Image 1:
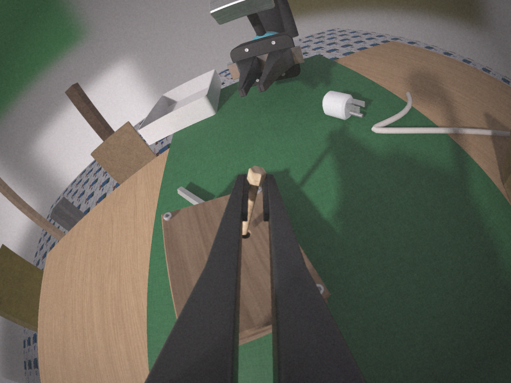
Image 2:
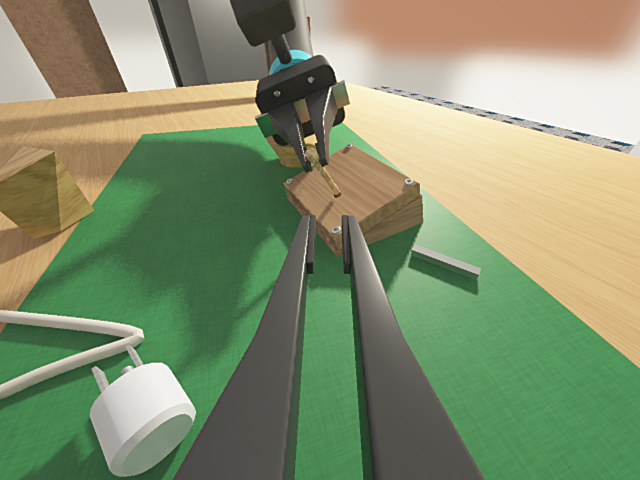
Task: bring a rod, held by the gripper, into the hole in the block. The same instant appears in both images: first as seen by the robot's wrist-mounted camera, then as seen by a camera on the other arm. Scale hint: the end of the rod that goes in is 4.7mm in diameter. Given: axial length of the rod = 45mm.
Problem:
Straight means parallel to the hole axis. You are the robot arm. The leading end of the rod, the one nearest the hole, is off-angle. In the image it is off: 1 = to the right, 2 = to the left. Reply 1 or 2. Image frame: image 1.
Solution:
2
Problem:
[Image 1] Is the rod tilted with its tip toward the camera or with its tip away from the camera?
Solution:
It's tilted 2.8° with its tip toward the camera.
